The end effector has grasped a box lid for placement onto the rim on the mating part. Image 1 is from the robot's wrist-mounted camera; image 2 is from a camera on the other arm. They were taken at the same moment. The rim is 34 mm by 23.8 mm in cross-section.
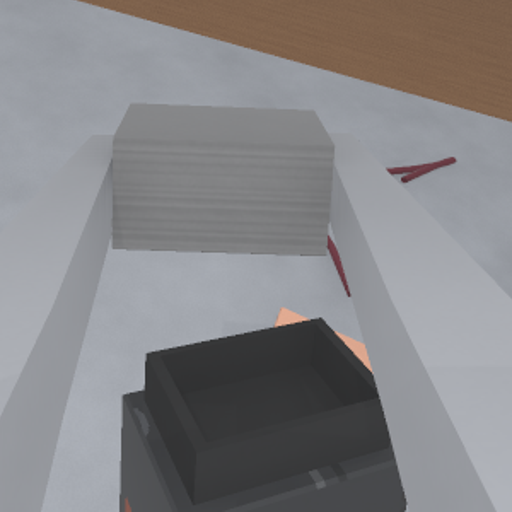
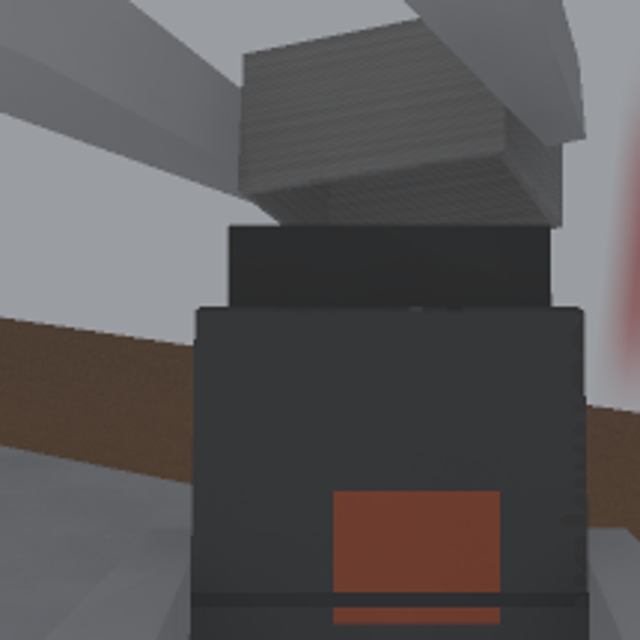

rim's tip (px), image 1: [267, 375]
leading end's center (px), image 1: [219, 224]
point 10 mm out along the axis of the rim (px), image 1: [272, 323]
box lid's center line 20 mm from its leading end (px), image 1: [223, 123]
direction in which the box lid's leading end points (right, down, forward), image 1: [-0.04, 0.97, 0.22]
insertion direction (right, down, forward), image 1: [-0.07, 0.95, 0.31]
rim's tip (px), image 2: [389, 253]
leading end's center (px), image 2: [404, 211]
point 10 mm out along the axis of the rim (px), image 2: [389, 169]
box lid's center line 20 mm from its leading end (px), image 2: [407, 76]
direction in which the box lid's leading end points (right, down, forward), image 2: [-0.02, 0.98, -0.19]
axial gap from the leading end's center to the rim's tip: 13.5 mm
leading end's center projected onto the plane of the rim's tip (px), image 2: [405, 307]
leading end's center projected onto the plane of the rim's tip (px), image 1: [214, 286]
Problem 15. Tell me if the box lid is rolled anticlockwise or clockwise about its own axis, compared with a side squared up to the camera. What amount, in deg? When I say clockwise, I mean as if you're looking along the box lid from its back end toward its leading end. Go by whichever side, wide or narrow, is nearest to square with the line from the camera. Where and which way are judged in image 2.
clockwise, 22°
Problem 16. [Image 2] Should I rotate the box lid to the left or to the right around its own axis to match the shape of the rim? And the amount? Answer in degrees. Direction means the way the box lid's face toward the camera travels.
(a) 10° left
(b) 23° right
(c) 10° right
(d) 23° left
b
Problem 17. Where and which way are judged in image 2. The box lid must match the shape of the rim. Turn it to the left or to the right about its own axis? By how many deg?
right, 23°
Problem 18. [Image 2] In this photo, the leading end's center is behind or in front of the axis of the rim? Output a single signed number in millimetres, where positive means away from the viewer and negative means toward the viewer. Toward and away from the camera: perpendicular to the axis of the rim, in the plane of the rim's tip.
27.8
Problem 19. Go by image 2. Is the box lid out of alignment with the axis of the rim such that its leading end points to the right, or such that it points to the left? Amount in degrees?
left, 1°
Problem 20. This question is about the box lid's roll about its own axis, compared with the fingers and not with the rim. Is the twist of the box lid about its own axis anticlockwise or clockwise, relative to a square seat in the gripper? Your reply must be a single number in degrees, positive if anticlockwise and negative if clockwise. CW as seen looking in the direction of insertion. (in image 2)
0
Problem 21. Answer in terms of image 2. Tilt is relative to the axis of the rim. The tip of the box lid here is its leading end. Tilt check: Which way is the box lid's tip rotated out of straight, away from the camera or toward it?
The tip is rotated 5° toward the camera.
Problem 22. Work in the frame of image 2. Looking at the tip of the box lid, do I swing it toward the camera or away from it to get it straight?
Away
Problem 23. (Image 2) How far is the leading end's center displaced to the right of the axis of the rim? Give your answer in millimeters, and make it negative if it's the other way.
1.9
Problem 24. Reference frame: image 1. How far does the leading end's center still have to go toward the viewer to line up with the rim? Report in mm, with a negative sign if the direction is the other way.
25.7
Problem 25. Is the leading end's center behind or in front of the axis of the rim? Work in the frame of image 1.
behind
